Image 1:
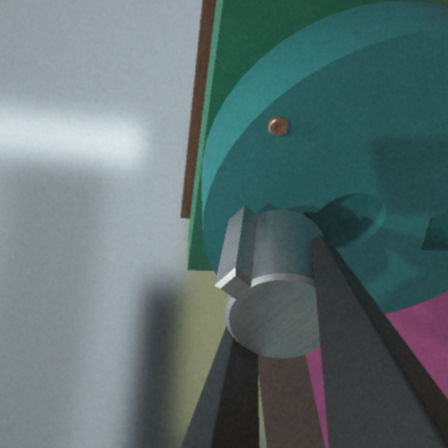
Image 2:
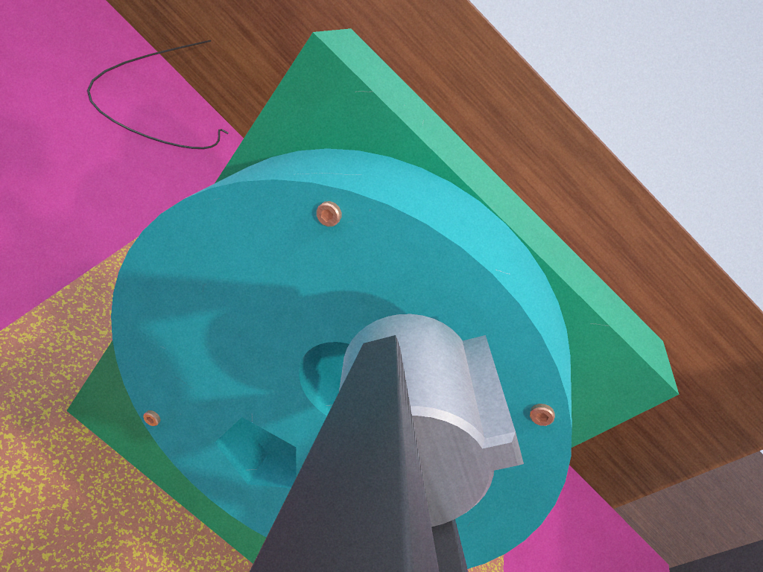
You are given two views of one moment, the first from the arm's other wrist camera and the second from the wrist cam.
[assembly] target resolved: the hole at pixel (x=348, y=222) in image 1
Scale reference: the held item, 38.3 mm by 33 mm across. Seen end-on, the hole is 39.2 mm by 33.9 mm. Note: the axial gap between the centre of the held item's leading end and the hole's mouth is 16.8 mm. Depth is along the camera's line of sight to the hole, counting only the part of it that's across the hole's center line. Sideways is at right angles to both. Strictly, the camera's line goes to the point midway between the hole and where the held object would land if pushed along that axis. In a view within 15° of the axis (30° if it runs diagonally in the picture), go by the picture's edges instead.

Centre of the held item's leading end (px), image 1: [280, 245]
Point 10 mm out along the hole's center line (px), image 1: [355, 239]
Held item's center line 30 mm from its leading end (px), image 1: [281, 304]
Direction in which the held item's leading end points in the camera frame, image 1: [0.02, -0.45, 0.89]
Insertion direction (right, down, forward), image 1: [-0.15, -0.64, 0.76]
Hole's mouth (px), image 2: [346, 385]
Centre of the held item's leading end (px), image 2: [406, 366]
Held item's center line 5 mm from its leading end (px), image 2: [406, 378]
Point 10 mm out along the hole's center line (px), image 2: [334, 405]
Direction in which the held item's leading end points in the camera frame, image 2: [0.02, -0.45, 0.89]
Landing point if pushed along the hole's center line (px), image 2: [421, 332]
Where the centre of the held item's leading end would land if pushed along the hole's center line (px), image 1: [272, 215]

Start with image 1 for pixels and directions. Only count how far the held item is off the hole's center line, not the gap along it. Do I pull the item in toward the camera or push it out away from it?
Push it out away from the camera, 20 mm.

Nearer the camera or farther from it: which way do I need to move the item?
Farther from it.

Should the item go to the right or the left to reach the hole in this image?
The right

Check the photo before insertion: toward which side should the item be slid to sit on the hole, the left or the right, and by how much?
The right, 29 mm

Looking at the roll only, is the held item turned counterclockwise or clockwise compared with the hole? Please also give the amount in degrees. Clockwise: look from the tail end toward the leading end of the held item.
Clockwise, 32°

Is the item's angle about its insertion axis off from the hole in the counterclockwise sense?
No.

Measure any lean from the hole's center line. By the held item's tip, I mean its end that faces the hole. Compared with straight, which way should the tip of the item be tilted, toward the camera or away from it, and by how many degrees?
Toward the camera, 16°

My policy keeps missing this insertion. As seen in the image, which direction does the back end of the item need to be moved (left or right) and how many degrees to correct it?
Right, 5 degrees

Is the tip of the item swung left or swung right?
It's swung right.

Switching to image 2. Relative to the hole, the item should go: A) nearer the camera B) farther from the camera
B

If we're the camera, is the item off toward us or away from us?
toward us

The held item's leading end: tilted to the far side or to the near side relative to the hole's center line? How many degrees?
Far side, 8°
